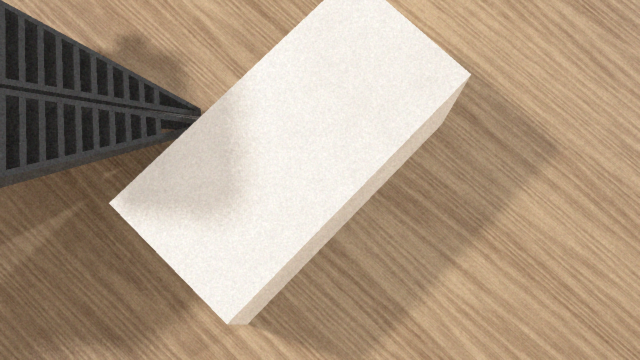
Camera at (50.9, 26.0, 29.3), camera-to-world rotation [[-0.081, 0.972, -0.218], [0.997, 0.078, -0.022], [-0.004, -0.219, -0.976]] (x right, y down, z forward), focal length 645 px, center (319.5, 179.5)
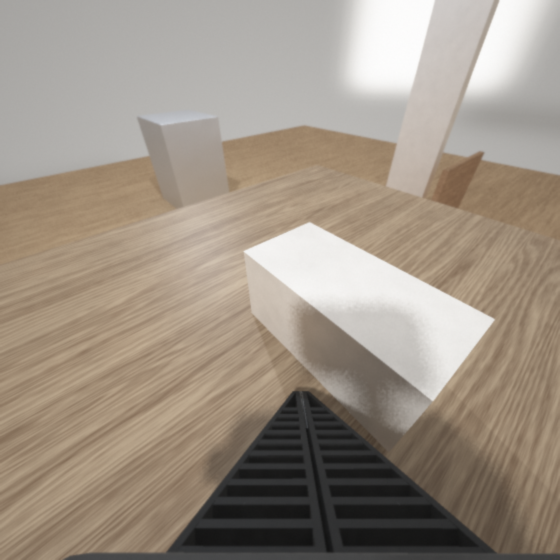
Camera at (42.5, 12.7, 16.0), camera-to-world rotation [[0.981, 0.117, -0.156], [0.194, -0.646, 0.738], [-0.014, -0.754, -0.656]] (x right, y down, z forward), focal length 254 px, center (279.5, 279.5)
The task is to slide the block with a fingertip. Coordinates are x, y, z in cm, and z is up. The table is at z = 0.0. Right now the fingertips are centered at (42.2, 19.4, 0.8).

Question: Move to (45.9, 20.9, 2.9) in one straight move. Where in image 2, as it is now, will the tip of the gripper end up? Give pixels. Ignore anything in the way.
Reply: (371, 368)

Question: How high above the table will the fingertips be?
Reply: 2.9 cm

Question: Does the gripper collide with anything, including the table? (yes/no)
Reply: yes

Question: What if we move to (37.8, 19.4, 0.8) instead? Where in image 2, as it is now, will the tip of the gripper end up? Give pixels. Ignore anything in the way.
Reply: (230, 385)

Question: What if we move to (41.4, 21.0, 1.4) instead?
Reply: (291, 367)
